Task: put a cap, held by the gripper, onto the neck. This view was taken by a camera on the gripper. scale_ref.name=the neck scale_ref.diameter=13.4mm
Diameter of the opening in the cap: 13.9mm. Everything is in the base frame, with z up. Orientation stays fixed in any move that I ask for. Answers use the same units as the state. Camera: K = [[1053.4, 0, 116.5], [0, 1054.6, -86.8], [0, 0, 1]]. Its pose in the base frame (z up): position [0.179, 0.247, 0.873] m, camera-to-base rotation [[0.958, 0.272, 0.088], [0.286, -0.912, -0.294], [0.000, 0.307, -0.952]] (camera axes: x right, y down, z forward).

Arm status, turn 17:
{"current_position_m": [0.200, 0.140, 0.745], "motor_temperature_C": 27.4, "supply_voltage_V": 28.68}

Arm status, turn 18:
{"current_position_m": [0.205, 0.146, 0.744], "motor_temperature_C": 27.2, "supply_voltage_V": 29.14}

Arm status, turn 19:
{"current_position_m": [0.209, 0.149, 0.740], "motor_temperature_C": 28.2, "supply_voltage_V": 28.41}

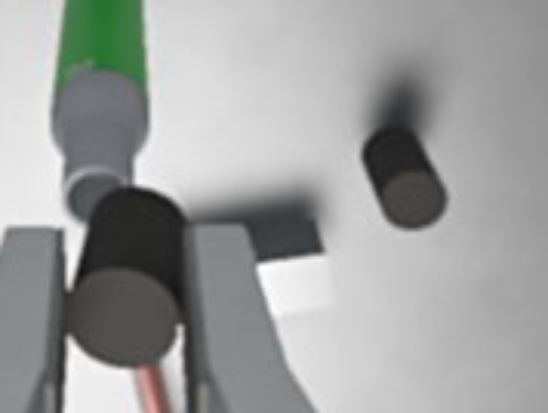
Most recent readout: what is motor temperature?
28.2 C
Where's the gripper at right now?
[0.209, 0.149, 0.740]
